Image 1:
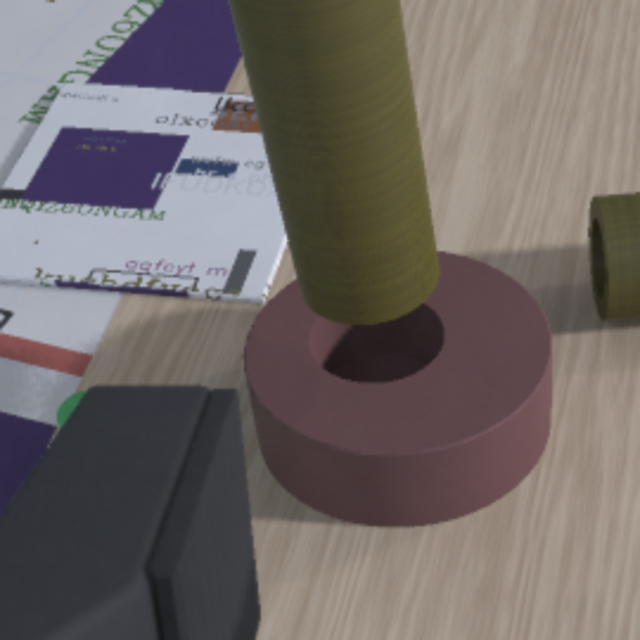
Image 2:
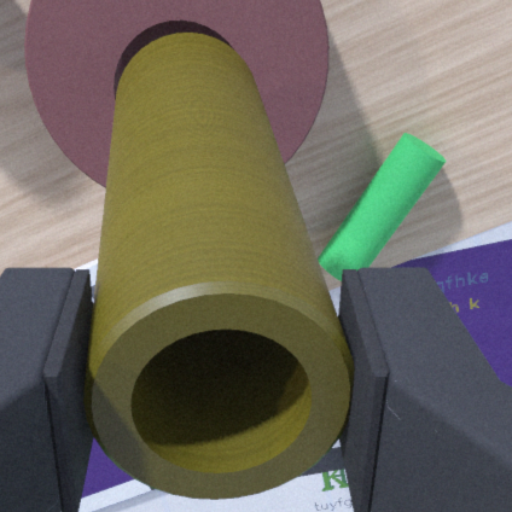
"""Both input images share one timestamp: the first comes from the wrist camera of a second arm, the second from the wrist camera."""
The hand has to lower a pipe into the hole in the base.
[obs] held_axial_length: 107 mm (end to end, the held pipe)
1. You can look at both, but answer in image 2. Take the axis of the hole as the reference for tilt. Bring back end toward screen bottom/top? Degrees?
Toward screen top, 2°
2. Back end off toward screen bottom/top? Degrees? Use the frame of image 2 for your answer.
Toward screen bottom, 2°
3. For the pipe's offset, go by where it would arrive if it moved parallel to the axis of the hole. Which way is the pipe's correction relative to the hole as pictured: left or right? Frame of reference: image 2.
Left
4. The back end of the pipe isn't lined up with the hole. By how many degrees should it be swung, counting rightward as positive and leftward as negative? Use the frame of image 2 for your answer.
-4°
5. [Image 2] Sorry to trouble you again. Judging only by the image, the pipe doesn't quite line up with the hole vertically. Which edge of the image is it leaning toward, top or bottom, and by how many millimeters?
Top, 1.6 mm
